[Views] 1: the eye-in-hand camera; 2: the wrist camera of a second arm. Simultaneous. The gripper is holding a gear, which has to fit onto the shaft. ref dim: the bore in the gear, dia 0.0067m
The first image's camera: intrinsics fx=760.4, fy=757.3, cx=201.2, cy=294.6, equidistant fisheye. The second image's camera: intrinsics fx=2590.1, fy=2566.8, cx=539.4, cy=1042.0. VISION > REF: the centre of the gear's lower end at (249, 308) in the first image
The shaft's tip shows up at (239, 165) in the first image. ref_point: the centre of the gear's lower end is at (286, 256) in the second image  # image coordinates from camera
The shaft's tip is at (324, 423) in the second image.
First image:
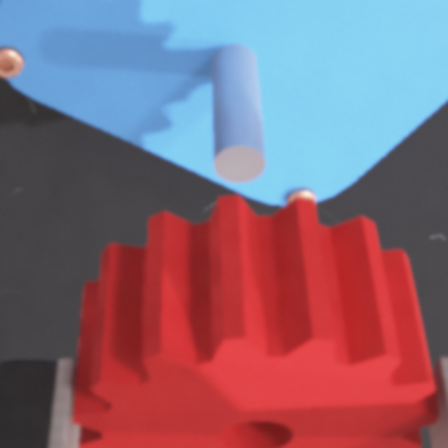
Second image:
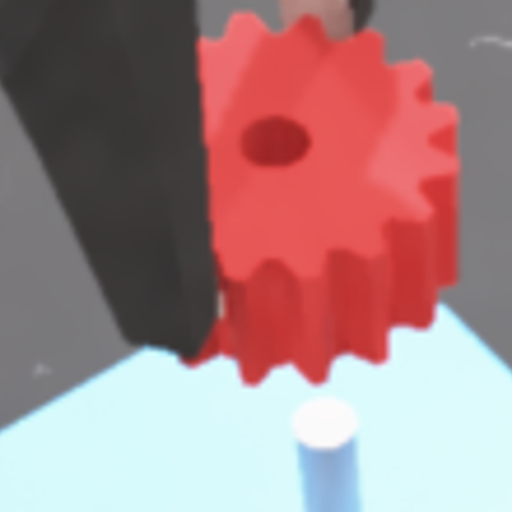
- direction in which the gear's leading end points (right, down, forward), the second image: [-0.01, 0.45, 0.89]
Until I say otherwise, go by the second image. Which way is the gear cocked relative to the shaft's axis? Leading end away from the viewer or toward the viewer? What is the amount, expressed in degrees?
1° toward
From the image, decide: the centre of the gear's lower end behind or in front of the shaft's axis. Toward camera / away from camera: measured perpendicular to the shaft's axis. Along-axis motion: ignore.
behind
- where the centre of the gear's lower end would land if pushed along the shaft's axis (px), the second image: (303, 416)
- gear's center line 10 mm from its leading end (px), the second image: (278, 178)
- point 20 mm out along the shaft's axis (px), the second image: (311, 288)
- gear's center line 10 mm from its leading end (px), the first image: (254, 395)
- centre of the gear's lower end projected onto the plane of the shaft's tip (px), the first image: (241, 151)
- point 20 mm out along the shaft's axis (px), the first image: (245, 295)
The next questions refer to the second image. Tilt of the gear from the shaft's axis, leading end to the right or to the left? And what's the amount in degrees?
0°
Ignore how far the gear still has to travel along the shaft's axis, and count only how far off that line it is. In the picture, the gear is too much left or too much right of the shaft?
Too much left
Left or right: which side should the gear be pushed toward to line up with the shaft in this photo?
right
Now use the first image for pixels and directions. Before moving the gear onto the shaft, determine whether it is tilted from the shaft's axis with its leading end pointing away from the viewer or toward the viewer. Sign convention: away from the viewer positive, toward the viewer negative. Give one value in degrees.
0
